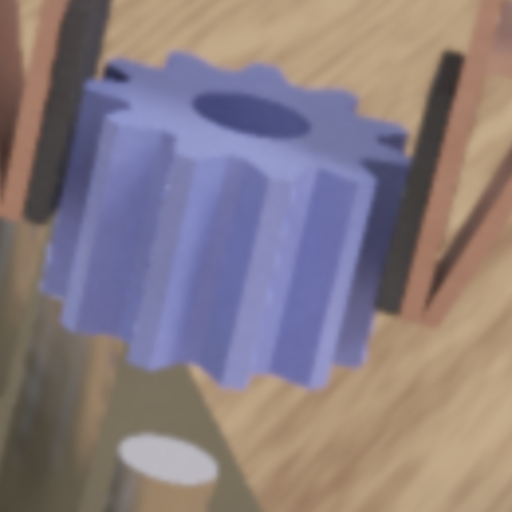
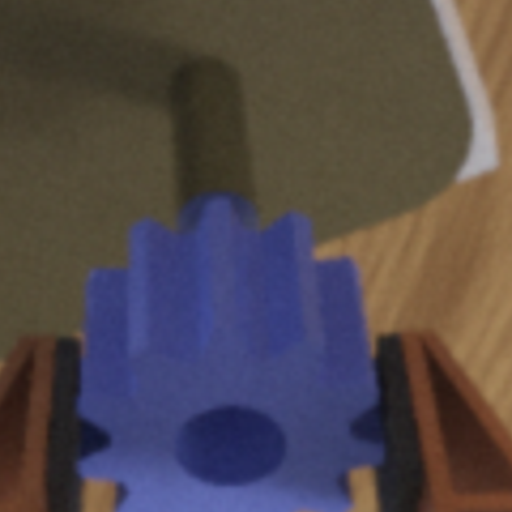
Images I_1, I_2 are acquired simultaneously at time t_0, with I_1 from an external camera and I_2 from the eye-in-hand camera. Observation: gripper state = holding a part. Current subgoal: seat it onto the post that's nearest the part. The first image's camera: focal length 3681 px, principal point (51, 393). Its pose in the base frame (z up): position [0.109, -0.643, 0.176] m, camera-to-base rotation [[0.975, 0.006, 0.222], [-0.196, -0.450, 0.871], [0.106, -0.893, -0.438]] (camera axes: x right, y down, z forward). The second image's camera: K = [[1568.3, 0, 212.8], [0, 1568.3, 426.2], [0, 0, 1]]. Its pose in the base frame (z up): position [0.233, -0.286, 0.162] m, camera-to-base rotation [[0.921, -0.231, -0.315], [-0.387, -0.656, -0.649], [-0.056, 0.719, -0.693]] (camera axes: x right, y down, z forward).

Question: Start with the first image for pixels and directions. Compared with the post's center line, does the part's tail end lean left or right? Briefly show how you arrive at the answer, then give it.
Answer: Leading end at (204, 317)
10 mm back along its center line: (229, 206)
If it were straight, that would be at (233, 207)
The difference has a component of 3.6 px left
At about 12.24 px/mm, that's 3.6 / 12.24 = 0.3 mm
Its tail end leans asin(0.3 / 10) = 2° that way, so its leading end points right
Answer: Left
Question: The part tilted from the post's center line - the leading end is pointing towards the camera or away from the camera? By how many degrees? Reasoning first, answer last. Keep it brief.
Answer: If it were straight, the part would be seen about 68° from end-on
It's seen about 68° from end-on
Its tail end leans 68 - 68 = 0°
Answer: 0°
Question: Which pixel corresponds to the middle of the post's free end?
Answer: (168, 459)
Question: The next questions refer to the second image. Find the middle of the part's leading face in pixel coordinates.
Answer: (224, 316)
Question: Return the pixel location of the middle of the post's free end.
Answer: (217, 225)
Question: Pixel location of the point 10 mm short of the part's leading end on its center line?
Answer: (227, 386)
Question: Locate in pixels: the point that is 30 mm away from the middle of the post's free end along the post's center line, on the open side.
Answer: (236, 427)
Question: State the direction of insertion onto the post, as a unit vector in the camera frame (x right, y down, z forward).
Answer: [-0.05, -0.69, 0.73]
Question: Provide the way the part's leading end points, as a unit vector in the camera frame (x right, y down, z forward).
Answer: [-0.02, -0.69, 0.73]
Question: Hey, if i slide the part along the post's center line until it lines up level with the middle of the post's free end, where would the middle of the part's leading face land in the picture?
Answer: (216, 231)
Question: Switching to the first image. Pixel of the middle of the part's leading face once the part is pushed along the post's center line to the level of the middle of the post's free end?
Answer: (165, 462)
